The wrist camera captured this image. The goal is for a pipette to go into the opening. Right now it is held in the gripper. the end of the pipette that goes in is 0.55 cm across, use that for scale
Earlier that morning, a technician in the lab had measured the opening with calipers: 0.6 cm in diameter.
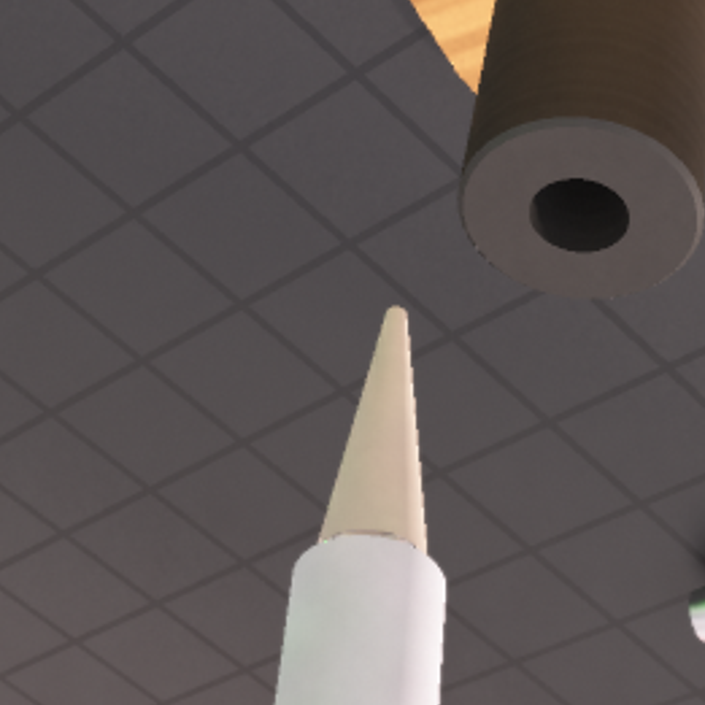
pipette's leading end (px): (396, 313)
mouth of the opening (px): (579, 216)
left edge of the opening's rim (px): (529, 207)
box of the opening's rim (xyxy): [529, 178, 629, 252]
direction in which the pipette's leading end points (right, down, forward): [0.08, -0.64, 0.76]

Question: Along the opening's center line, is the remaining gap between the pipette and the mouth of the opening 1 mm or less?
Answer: no
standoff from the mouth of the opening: 13.4 mm
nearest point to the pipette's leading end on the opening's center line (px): (558, 383)
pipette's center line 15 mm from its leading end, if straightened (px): (347, 539)
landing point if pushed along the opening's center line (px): (431, 150)

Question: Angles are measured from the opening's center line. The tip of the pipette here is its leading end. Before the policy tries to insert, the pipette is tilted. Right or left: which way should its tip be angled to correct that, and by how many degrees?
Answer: Right, 5 degrees

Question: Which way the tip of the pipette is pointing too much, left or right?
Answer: It points too much to the left.

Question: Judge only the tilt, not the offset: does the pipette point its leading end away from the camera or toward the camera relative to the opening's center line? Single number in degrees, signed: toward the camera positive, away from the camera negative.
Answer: 0

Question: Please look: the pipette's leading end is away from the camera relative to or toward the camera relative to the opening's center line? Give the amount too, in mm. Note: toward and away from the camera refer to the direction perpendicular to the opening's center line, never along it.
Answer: 3.2 mm toward

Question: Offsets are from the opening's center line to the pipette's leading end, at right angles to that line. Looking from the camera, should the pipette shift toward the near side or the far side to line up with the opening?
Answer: Far side

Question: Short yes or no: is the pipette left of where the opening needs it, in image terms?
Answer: Yes

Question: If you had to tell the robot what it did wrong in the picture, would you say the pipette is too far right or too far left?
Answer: I'd say it's too far left.
